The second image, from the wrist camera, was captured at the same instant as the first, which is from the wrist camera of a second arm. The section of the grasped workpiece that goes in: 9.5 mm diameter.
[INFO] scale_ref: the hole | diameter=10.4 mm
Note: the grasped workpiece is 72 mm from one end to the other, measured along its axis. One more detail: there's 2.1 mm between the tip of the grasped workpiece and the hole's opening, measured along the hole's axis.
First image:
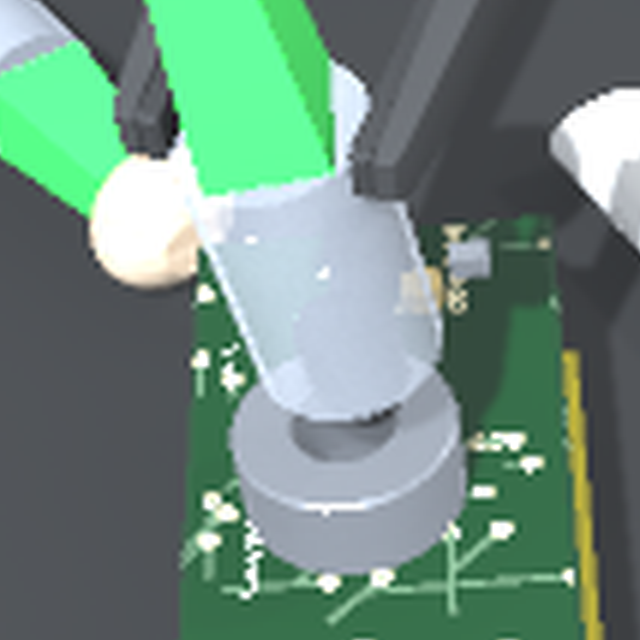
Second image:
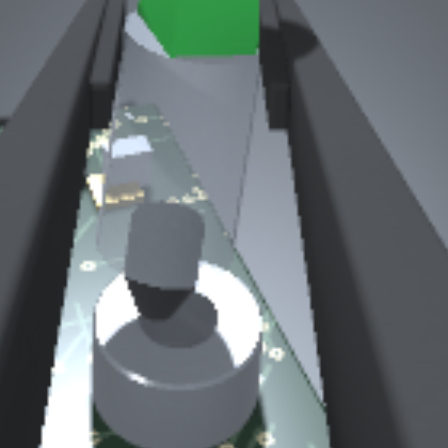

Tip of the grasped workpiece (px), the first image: (373, 406)
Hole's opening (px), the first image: (343, 423)
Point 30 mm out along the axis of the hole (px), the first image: (299, 184)
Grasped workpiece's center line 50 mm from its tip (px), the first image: (222, 9)
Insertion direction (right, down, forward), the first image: [0.08, 0.61, 0.79]
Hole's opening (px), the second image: (178, 316)
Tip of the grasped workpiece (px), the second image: (155, 307)
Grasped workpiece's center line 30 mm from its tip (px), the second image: (187, 84)
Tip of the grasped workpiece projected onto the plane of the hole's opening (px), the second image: (155, 321)
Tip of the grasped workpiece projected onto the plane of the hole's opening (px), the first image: (375, 421)

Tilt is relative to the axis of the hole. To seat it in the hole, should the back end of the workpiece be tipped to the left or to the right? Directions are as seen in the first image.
right

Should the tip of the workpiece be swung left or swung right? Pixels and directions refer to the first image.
It should be swung left.

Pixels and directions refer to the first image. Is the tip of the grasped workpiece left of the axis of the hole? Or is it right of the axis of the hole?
Right

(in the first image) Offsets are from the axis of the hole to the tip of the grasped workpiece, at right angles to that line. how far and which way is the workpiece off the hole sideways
3.1 mm right

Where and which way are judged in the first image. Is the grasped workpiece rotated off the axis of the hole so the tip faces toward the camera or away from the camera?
Away

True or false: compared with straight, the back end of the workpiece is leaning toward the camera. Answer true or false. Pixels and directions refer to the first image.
true

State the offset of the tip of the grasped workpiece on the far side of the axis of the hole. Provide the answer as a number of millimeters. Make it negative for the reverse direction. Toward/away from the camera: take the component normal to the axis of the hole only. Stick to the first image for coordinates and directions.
-0.5

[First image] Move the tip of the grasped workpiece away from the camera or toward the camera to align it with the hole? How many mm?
Away, 0.5 mm

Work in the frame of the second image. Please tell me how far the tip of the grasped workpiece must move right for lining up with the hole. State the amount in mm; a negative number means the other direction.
3.0

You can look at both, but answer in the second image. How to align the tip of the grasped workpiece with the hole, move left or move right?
Right
